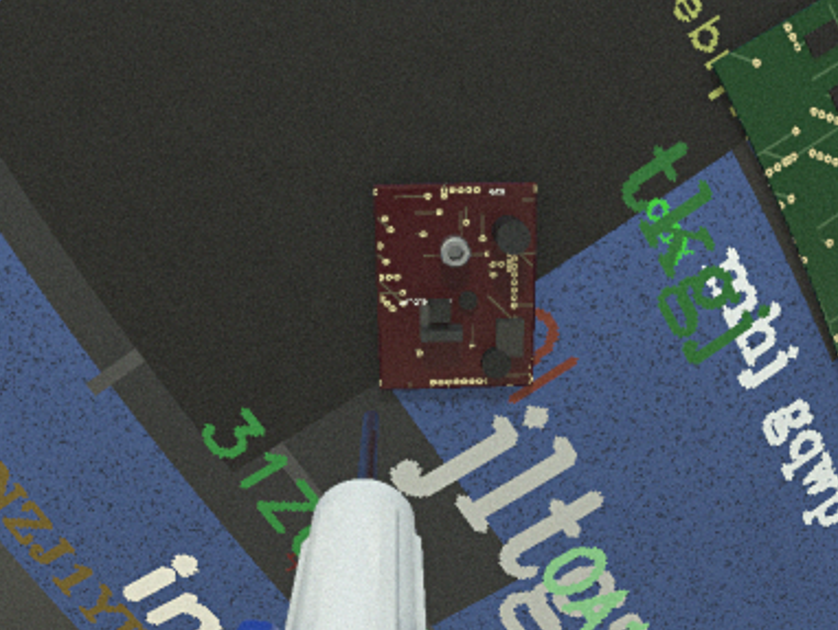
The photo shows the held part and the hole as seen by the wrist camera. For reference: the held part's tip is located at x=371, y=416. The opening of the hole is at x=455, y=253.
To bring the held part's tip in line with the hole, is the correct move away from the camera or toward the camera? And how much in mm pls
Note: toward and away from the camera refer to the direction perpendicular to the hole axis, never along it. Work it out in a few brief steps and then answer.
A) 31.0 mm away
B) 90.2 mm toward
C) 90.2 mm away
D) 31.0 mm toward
Tip at x=371, y=416, hole at x=455, y=253
Gap along the axis ≈ 9.4 mm
Pushed straight in, it lands at x=372, y=399
Its miss has a component of 138.7 px away from the camera
Scale that way ≈ 4.47 px/mm
Offset = 138.7 / 4.47 = 31.0 mm
So: D

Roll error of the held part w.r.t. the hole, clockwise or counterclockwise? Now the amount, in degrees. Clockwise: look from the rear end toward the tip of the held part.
Unclear from this view: probably between 14° clockwise and 20° counterclockwise. I'd look again from closer, or from another side.

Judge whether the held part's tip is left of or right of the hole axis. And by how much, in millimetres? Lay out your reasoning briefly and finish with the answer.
Tip at x=371, y=416, hole at x=455, y=253
Gap along the axis ≈ 9.4 mm
Pushed straight in, it lands at x=372, y=399
Its miss has a component of 96.6 px left
Scale that way ≈ 4.66 px/mm
Offset = 96.6 / 4.66 = 20.7 mm
So: Left, 20.7 mm
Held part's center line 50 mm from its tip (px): x=362, y=544
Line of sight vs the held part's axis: 23°
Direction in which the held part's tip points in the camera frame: [0.04, -0.24, 0.97]
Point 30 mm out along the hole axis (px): x=469, y=286
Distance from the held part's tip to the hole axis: 37.3 mm
